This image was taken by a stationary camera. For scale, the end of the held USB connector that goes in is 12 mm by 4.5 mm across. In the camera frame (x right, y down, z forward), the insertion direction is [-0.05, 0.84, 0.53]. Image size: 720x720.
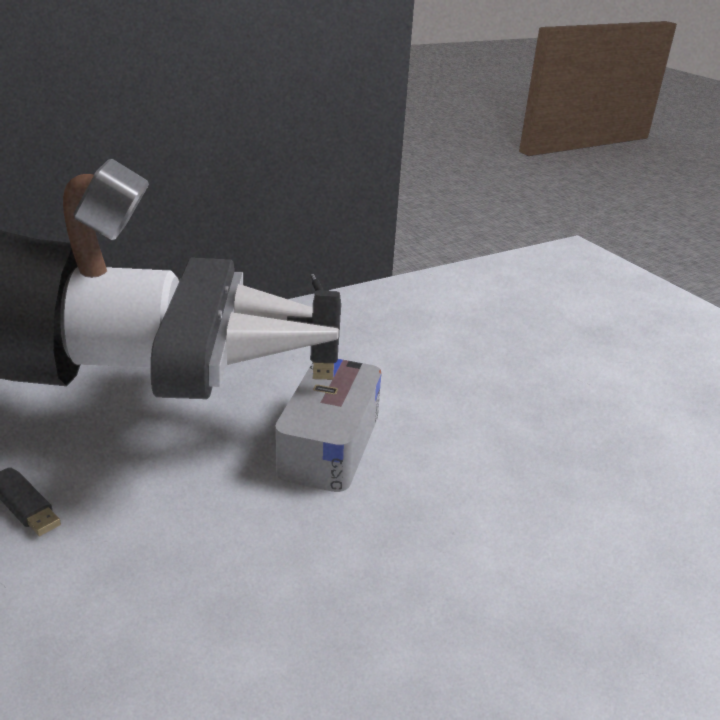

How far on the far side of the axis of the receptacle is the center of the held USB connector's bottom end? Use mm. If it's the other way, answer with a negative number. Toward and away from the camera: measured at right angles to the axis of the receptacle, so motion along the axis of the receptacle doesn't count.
-2
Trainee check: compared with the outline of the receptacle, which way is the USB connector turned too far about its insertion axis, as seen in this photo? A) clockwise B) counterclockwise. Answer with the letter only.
B
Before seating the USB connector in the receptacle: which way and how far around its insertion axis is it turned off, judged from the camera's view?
counterclockwise 17.1°
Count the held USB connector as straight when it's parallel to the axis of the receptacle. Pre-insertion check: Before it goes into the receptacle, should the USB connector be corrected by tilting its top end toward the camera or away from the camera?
Its top end should be tilted 4.8° toward the camera.
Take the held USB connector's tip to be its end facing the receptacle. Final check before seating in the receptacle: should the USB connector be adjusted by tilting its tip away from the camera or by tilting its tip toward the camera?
It should be adjusted by tilting its tip 4.8° away from the camera.
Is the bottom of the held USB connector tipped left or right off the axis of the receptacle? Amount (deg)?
Left, 1.4°
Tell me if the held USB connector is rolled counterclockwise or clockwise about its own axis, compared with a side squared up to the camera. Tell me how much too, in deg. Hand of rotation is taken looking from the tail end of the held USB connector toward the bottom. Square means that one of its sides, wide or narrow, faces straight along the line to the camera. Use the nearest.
Counterclockwise, 1.8°
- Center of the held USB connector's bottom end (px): [322, 377]
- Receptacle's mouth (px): [325, 389]
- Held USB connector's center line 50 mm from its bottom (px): [327, 299]
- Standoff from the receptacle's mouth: 9 mm
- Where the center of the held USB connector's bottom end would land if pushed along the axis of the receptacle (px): [322, 391]
